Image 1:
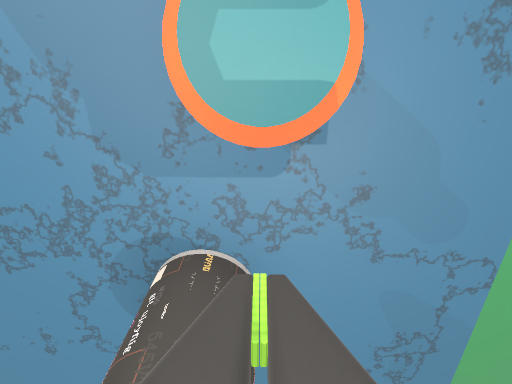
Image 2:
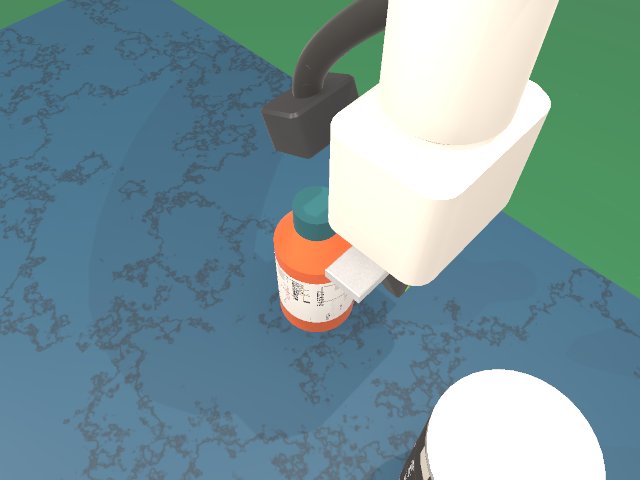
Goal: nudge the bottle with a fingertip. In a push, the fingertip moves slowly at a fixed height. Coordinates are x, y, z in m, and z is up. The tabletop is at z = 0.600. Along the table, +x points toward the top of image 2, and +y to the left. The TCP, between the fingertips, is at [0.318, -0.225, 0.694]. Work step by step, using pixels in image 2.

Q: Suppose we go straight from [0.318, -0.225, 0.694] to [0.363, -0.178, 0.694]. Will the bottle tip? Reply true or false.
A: Center of mass: [316, 264]
Path: [400, 285] to [314, 219]
The push is 0.094 m up, and the edge of the base is 0.027 m past the center of mass.
Tipping takes table friction over about 0.3, and most tables have more.
Answer: true
